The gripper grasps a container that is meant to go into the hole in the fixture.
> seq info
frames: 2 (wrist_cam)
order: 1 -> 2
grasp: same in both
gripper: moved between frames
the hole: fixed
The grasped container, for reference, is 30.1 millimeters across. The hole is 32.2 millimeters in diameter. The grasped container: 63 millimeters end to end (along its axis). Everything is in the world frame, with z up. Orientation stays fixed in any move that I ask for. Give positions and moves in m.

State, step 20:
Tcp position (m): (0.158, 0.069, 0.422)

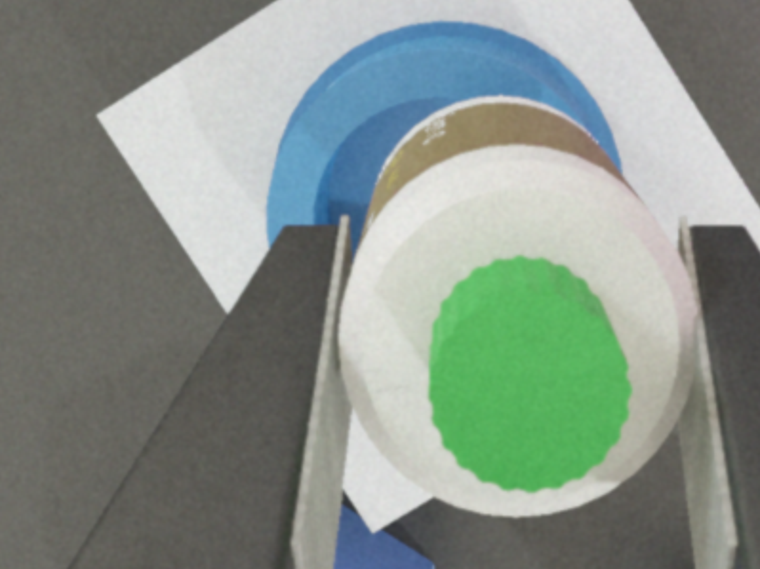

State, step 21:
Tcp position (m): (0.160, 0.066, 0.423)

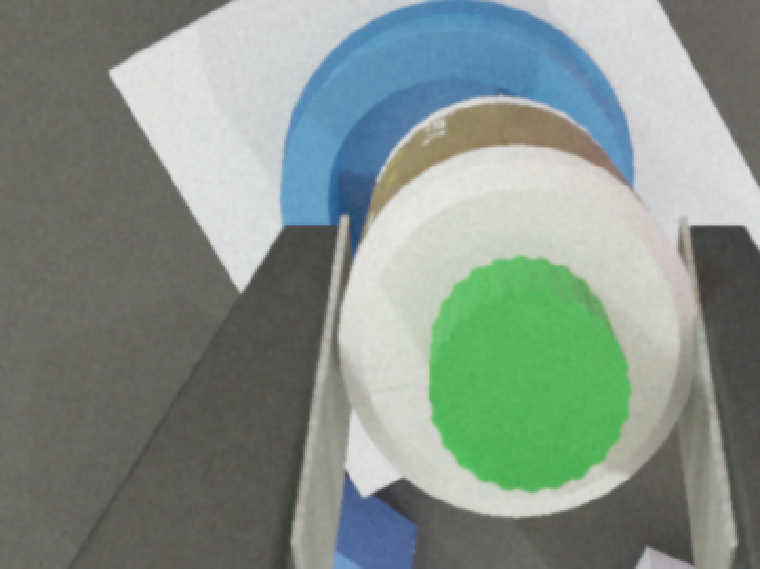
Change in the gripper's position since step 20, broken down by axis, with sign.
(0.002, -0.003, 0.001)
